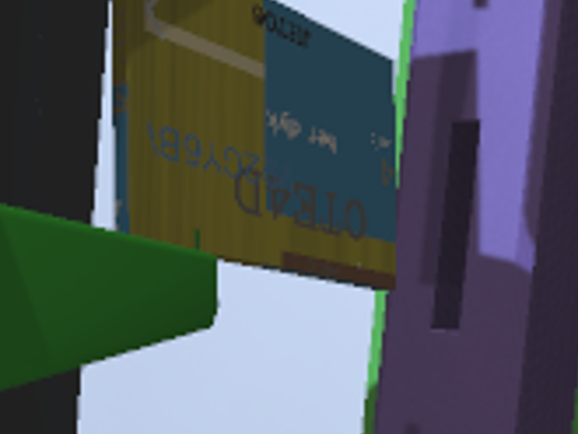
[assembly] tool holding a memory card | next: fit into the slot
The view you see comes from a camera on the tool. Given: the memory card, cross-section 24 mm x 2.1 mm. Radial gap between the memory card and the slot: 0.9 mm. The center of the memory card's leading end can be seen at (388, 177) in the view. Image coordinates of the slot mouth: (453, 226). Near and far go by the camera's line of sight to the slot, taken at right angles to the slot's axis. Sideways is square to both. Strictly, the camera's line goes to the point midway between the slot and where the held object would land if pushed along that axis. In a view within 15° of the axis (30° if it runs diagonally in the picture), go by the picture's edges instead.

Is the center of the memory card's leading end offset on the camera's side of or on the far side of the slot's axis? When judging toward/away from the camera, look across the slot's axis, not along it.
Camera's side
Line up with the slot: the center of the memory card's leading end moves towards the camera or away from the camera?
Away
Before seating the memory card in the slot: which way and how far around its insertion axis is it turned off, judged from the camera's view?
counterclockwise 7°
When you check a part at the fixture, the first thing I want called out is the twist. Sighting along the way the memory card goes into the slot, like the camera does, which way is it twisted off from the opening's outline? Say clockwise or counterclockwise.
counterclockwise
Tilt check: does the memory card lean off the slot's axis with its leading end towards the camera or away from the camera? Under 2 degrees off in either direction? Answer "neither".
Towards
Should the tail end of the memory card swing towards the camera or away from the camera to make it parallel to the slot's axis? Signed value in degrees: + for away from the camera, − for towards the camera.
-9
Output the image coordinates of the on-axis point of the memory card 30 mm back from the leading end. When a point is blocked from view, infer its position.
(142, 92)
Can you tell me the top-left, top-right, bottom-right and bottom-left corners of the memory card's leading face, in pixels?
(380, 64), (395, 61), (397, 290), (381, 291)
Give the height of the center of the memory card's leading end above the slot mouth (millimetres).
18.8 mm
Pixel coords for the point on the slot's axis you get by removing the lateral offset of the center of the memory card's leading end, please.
(372, 193)
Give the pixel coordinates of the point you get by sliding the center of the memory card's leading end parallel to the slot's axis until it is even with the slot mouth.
(467, 212)
